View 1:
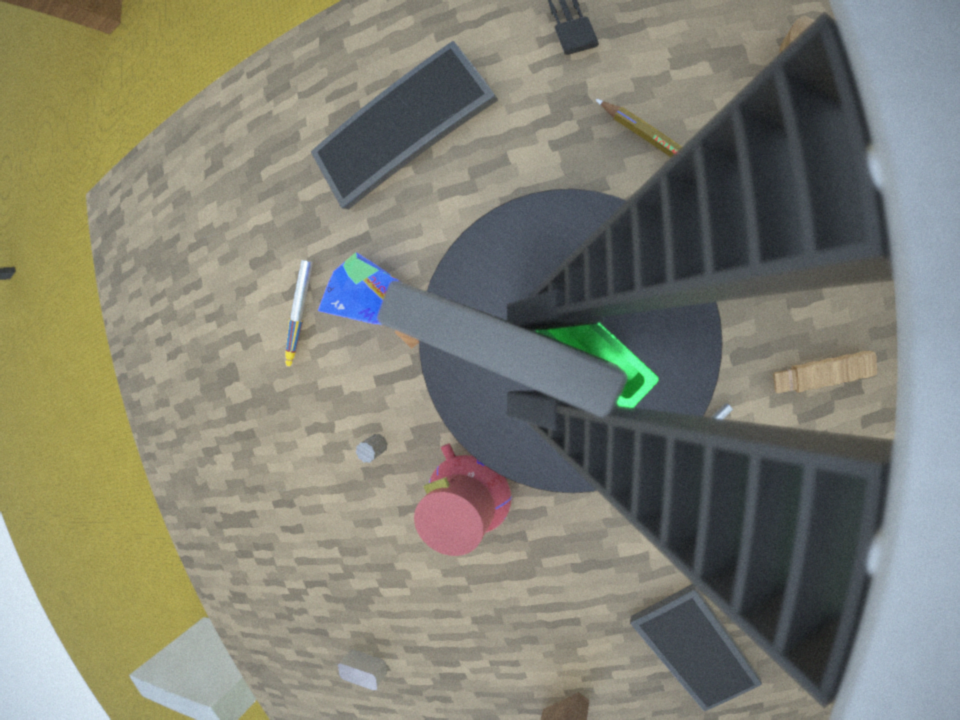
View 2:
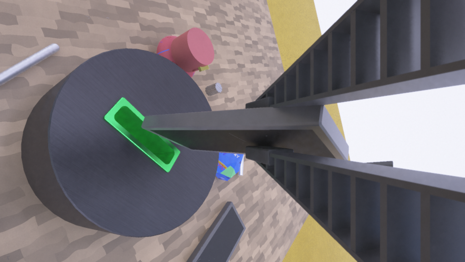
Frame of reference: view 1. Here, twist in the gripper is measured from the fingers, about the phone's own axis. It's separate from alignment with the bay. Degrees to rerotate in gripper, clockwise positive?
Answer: -22.0°

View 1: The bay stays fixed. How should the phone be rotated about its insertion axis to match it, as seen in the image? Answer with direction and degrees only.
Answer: clockwise 20.4 degrees

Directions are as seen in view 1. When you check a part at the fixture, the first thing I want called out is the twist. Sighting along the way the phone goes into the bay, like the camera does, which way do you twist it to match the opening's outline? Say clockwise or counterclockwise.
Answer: clockwise

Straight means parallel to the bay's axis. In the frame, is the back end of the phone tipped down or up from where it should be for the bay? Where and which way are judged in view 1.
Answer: up

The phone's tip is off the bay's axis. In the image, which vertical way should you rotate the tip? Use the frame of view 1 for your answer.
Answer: Up

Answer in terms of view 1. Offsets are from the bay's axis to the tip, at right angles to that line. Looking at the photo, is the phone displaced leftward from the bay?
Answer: Yes

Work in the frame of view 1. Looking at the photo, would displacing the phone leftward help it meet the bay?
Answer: No

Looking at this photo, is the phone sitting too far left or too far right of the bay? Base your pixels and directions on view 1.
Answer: It's sitting too far left.
